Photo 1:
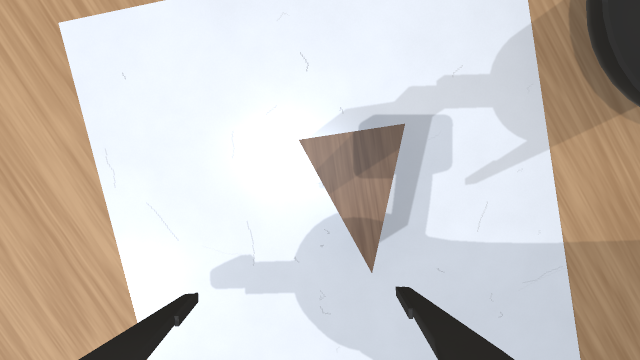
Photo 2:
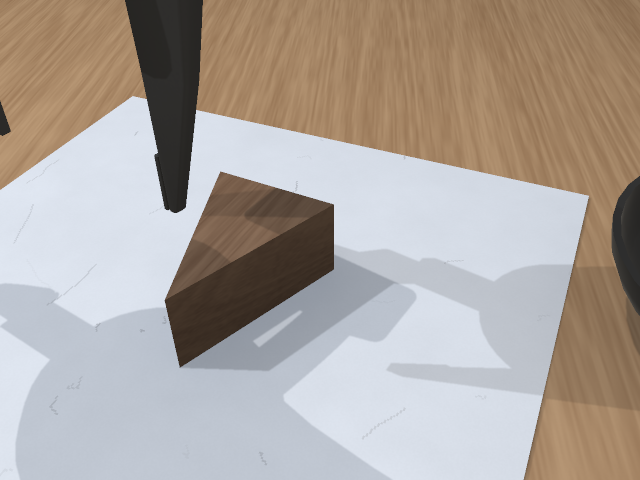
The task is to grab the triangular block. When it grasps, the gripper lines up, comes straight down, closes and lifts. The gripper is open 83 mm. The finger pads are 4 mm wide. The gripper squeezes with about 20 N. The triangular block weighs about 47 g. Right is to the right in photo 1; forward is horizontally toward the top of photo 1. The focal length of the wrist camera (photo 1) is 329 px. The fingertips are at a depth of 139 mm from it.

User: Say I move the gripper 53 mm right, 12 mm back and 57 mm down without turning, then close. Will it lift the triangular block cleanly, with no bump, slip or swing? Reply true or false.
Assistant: false

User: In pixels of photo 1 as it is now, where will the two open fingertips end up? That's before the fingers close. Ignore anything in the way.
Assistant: [322, 274] and [460, 269]

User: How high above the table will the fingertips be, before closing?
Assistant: 17 mm

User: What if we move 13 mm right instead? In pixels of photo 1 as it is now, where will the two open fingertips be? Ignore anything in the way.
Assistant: [229, 296] and [426, 290]

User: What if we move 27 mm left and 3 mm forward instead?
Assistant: [134, 290] and [332, 284]

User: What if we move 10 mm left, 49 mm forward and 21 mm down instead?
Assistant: [189, 177] and [365, 172]

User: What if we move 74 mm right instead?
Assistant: [374, 296] and [569, 289]
